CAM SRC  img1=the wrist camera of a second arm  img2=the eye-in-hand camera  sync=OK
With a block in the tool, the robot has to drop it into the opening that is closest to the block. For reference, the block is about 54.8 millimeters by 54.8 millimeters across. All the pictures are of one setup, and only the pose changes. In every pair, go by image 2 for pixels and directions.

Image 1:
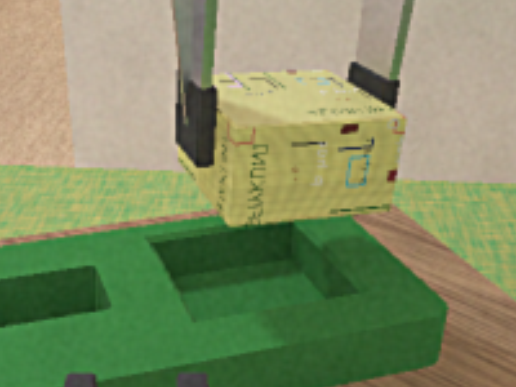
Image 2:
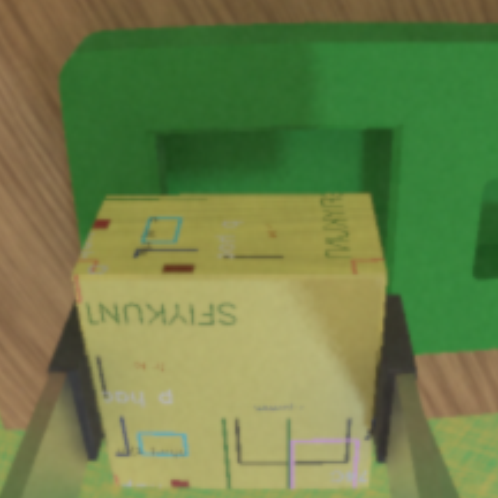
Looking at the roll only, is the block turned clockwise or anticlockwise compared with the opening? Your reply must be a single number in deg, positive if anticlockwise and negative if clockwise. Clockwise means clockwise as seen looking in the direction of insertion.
0
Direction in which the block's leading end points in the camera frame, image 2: [0.00, -0.47, 0.88]

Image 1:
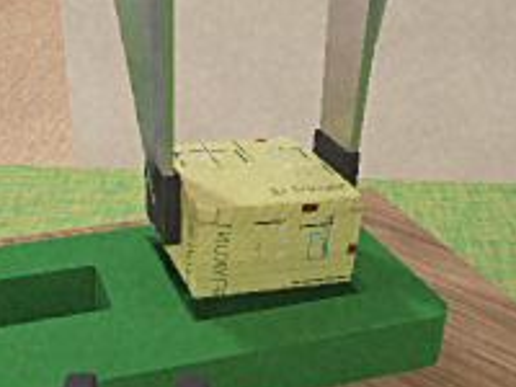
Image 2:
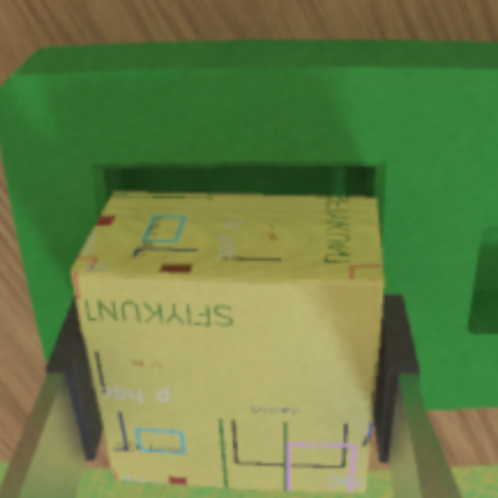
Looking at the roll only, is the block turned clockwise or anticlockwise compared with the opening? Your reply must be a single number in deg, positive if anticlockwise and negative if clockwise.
0
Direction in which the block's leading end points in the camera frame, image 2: [0.06, -0.48, 0.87]

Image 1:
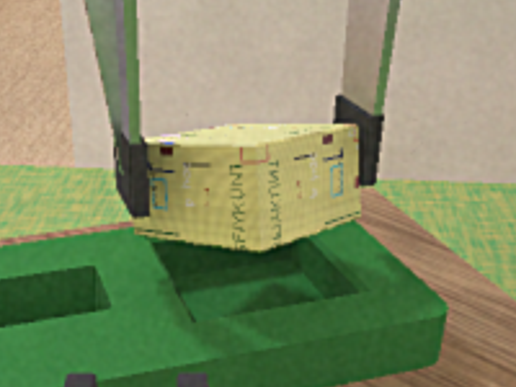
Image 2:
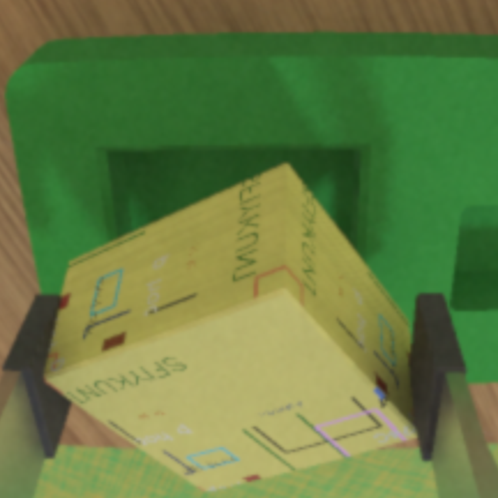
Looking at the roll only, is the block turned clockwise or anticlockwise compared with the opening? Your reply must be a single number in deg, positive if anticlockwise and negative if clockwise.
30
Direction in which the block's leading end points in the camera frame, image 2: [0.02, -0.69, 0.72]

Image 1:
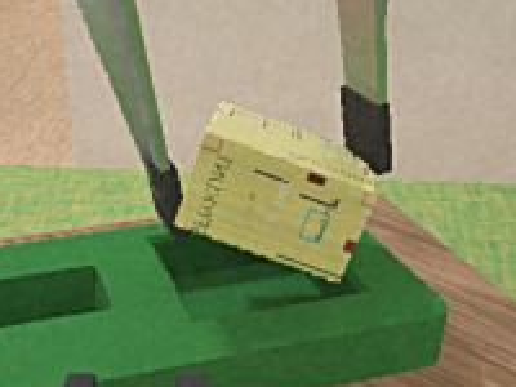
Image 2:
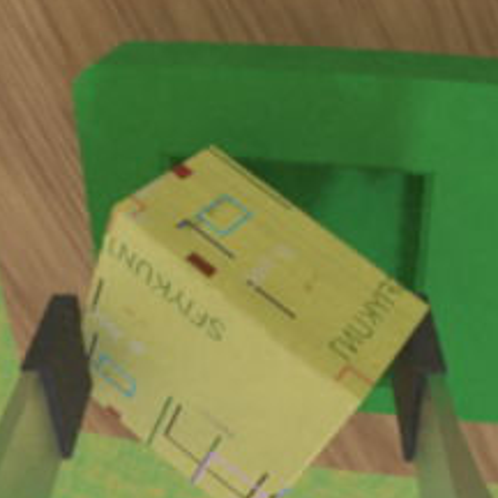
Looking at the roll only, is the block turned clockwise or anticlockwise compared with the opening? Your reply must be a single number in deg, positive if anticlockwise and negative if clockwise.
-25
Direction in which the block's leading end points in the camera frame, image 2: [0.51, -0.42, 0.75]

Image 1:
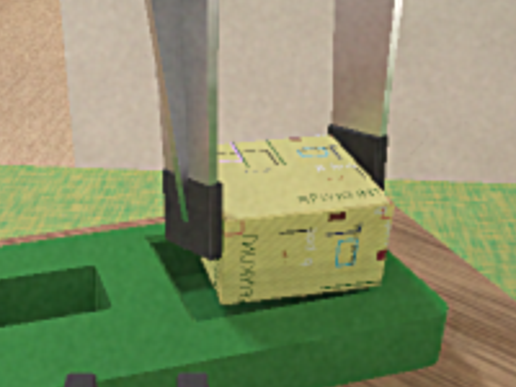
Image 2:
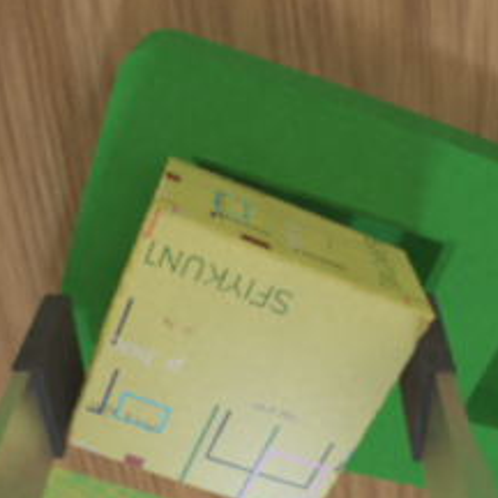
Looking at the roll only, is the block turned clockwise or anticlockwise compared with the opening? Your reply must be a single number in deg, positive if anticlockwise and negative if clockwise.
-5
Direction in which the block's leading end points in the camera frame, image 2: [-0.05, -0.35, 0.94]
